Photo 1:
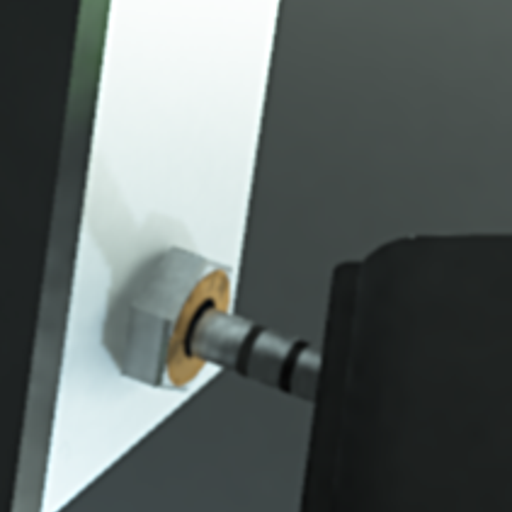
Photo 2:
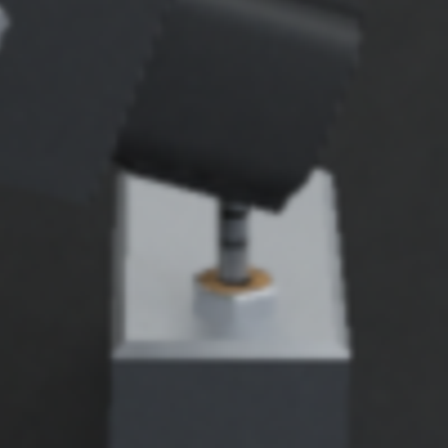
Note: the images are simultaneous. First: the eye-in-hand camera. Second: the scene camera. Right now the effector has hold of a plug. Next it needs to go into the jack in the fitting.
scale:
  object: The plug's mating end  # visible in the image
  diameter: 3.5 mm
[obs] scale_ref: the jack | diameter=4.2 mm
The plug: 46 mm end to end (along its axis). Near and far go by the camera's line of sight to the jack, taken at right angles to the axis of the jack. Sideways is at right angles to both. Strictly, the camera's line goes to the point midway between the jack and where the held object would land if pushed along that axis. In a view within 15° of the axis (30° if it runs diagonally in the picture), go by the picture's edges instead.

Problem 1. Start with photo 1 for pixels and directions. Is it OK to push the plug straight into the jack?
Yes. It's lined up and straight, so push it straight in.
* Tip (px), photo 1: (199, 330)
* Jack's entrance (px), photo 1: (199, 327)
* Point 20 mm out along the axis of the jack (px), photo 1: (447, 419)
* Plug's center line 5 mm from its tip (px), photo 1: (258, 353)
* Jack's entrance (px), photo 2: (234, 279)
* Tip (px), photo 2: (232, 278)
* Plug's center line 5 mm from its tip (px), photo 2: (233, 236)
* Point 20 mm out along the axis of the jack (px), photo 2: (237, 109)
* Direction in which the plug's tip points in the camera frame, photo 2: [-0.05, 0.94, 0.33]
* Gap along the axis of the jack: 0.2 mm
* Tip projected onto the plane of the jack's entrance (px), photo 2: (232, 280)
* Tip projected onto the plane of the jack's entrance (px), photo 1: (197, 329)
